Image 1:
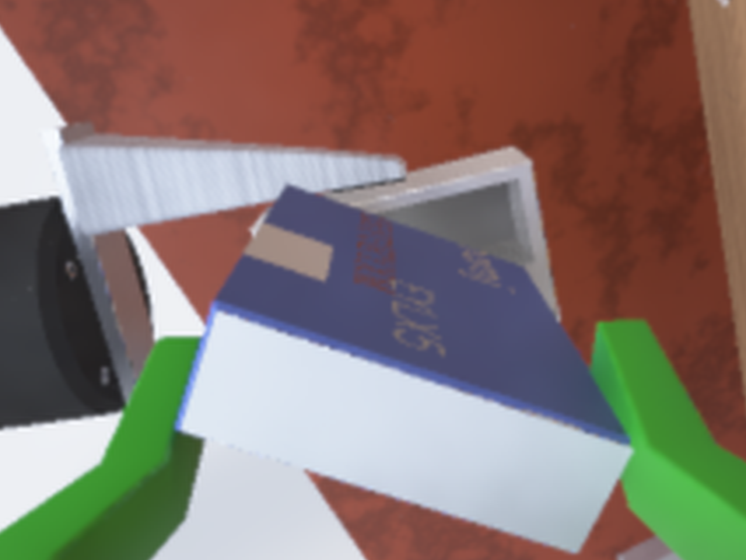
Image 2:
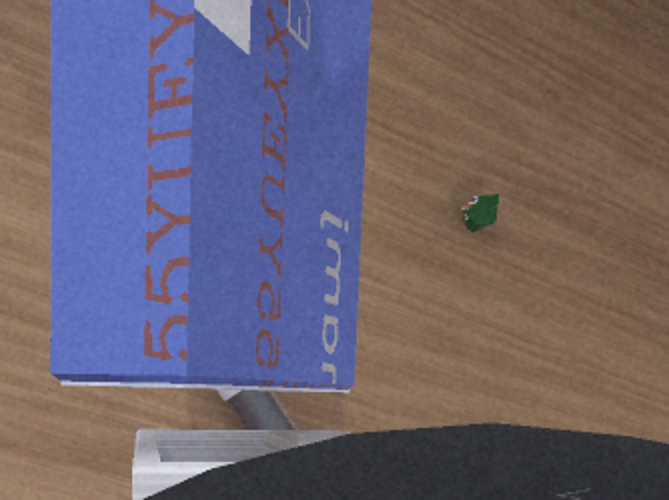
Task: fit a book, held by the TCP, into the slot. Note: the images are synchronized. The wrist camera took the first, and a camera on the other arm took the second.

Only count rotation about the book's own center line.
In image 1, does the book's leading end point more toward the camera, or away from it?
Away
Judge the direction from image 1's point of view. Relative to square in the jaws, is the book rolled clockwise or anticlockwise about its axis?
Clockwise
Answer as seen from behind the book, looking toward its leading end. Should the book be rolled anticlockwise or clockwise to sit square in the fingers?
Anticlockwise
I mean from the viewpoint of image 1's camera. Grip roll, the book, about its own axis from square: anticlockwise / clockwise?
Clockwise
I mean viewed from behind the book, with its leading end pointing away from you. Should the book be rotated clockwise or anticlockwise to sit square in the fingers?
Anticlockwise
